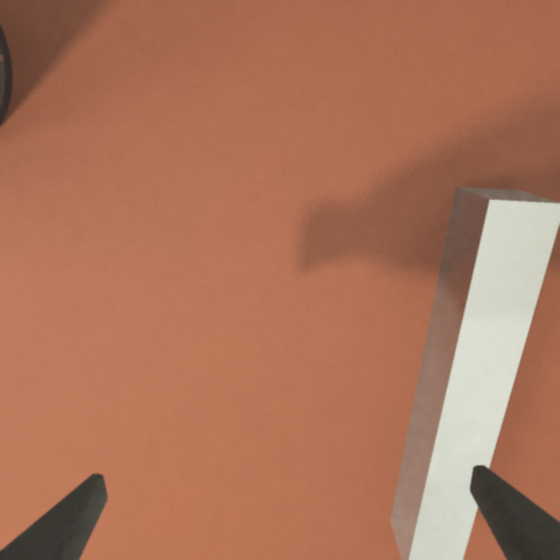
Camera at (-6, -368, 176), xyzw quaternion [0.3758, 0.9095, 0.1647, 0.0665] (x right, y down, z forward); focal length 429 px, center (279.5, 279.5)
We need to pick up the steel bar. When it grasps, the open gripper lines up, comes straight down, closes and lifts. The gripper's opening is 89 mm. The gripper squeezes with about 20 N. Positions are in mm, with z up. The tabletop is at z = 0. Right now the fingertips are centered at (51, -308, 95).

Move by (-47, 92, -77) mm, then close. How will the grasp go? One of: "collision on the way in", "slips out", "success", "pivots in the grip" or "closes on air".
success

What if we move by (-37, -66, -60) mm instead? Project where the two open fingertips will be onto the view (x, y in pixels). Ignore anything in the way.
(79, 155) and (362, 147)
